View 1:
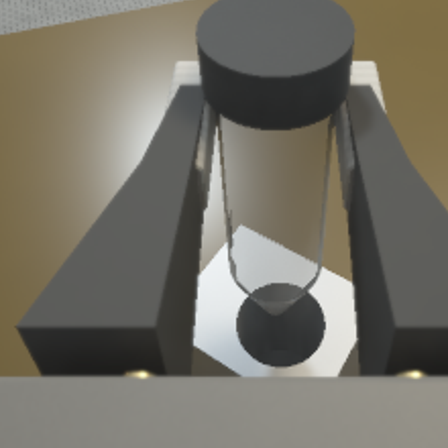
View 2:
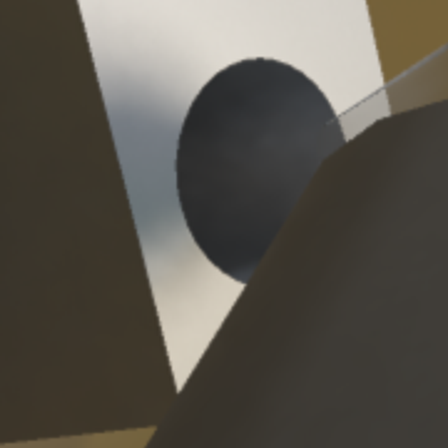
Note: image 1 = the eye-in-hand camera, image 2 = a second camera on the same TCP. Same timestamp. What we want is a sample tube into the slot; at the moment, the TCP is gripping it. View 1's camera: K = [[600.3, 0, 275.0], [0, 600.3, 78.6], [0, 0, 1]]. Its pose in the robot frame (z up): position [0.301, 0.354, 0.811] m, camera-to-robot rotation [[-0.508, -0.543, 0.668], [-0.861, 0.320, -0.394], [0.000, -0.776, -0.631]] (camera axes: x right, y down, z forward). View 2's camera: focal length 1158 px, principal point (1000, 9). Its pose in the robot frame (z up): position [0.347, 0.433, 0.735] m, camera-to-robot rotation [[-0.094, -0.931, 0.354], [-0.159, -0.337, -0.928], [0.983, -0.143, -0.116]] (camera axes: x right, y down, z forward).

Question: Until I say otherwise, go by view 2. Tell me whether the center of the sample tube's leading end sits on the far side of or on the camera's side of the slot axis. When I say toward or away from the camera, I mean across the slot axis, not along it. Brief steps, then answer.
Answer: View 2: tip at (334, 148), slot at (271, 170)
View 1: tip at (275, 305), slot at (280, 322)
Let g be the gap along the axis, d the offset away from view 2's camera, and s the offset downward in view 2
s ≈ -1.8 mm
In view 2 it looks 7.1 mm out along the axis: 0.77 g + 0.63 d = 7.1
In view 1 it looks -1.8 mm across the axis (right is positive): 0.65 d + 0.76 s = -1.8
Solving: g = 9.8 mm, d = -0.7 mm
Answer: camera's side
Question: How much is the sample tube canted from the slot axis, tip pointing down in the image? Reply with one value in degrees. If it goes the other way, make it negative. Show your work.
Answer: Tip at (334, 148)
10 mm back along its center line: (405, 138)
If it were straight, that would be at (405, 138)
The difference has a component of 0.0 px down in the image
At about 7.77 px/mm, that's 0.0 / 7.77 = 0.0 mm
Its back end leans asin(0.0 / 10) = 0° that way
Answer: 0
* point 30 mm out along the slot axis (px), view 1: (281, 271)
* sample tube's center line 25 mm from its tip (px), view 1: (275, 260)
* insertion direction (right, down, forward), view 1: [0.00, 0.78, 0.63]
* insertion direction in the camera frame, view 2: [-0.98, 0.14, 0.12]
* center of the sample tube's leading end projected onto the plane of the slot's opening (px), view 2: (265, 158)
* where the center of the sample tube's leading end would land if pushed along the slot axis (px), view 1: (275, 320)
